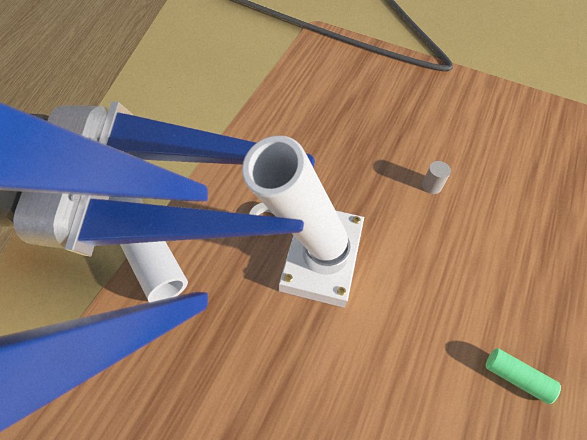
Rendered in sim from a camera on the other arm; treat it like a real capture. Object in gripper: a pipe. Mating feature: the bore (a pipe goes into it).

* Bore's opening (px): (327, 245)
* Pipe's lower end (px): (326, 239)
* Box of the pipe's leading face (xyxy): [306, 219, 347, 260]
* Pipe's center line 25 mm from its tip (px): (319, 230)
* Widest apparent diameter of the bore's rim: 42 px
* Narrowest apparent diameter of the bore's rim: 36 px
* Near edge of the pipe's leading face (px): (324, 260)
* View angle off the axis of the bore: 30°
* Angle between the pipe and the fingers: 90°
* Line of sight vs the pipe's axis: 18°
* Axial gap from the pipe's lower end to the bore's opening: 0.0090 m
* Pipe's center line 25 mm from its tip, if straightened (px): (330, 221)
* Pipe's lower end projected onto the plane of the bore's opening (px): (325, 246)
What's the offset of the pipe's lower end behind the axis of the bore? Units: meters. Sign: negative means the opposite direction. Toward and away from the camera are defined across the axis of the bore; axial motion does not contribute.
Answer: -0.0011
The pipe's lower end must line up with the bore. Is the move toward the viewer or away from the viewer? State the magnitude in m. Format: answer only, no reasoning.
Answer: 0.0011 m away
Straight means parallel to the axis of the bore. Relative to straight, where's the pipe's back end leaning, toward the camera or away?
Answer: It's leaning toward the camera.
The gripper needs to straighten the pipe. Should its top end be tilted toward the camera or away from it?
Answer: away
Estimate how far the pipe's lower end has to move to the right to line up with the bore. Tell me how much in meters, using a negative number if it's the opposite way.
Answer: 0.0010
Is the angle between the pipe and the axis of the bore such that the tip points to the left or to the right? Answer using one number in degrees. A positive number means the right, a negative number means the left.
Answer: 13
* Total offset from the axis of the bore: 0.0015 m
